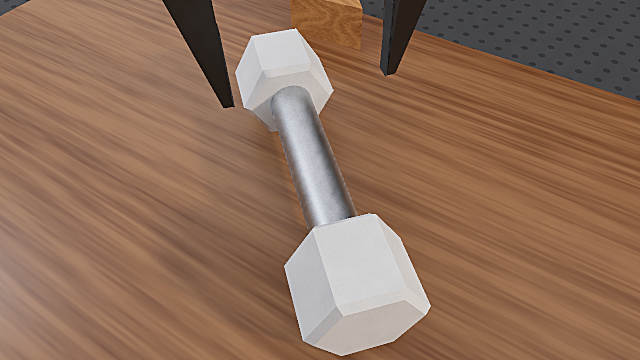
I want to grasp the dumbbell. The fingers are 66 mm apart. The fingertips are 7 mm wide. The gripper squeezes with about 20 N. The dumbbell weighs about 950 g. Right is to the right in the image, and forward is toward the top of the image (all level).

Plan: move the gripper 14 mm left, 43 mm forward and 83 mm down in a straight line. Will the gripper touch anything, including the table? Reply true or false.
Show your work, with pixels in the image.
Path of the gripper's tip: (310, 86) to (292, 148)
Height above the table: 73 mm to -10 mm
After 85 mm, a finger hits the table at (239, 159).
Answer: true
